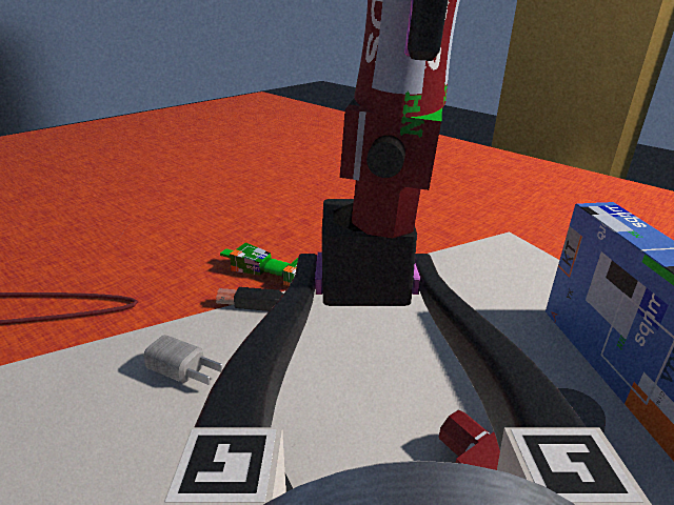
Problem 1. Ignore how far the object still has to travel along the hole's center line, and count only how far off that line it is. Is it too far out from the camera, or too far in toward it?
Too far in toward the camera, 6.5 mm.

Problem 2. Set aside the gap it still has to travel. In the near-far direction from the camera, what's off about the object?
It's too near the camera.

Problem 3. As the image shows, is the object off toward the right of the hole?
Yes

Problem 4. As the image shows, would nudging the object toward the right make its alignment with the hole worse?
Yes

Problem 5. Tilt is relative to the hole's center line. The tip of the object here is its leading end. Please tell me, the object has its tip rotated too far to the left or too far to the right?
Too far to the left.

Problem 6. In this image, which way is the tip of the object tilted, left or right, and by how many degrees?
Left, 4 degrees

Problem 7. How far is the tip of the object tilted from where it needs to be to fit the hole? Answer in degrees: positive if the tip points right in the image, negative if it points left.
-4°
